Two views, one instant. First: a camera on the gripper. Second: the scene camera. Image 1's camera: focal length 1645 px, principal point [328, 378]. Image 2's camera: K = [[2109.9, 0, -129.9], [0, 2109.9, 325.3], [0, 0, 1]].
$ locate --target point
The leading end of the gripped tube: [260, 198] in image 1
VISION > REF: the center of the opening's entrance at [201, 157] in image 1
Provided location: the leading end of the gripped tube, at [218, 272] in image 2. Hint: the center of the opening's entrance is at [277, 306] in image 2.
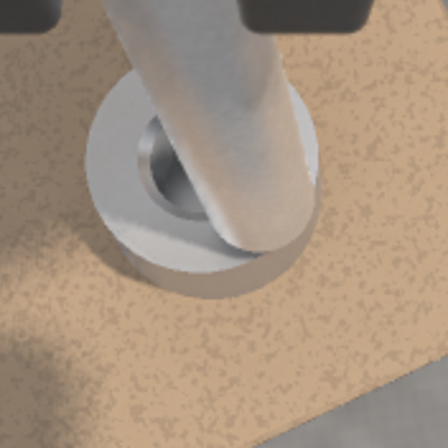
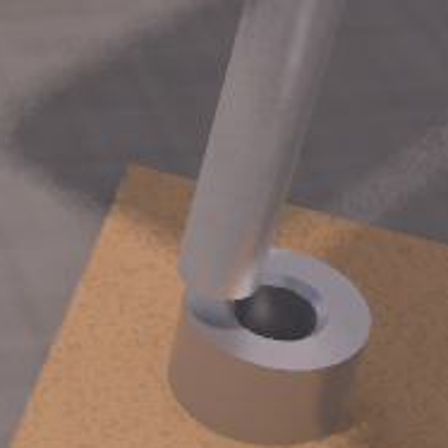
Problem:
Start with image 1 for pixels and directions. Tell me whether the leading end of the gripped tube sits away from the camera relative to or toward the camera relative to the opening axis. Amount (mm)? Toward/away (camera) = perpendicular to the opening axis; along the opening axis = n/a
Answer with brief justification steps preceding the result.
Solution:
Image 1: tip at [260, 198], opening at [201, 157]
Image 2: tip at [218, 272], opening at [277, 306]
Let g be the gap along the axis, d the offset away from image 1's camera, and s the offset to the right in image 1
s ≈ 4.8 mm
In image 1 it looks -6.1 mm out along the axis: 0.3 g + 0.95 d - 0.04 s = -6.1
In image 2 it looks 2.5 mm out along the axis: 0.78 g - 0.11 d - 0.62 s = 2.5
Solving: g = 5.9 mm, d = -8.1 mm
=> toward, 8.1 mm
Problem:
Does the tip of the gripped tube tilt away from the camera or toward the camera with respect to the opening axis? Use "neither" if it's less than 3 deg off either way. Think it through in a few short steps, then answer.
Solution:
If it were straight, the gripped tube would be seen about 16° from end-on
It's seen about 17° from end-on
Its top leans 17 - 16 = 1° away from the camera, so its tip points toward the camera
=> neither
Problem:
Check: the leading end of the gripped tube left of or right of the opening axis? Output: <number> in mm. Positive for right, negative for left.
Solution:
4.8
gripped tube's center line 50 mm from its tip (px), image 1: [192, 15]
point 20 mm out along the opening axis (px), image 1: [181, 99]
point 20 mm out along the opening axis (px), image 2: [306, 192]
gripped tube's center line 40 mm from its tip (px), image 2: [288, 23]
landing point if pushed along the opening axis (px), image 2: [210, 305]
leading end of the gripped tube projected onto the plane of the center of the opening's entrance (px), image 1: [263, 213]
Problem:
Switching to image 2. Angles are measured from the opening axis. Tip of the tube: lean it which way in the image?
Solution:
Right
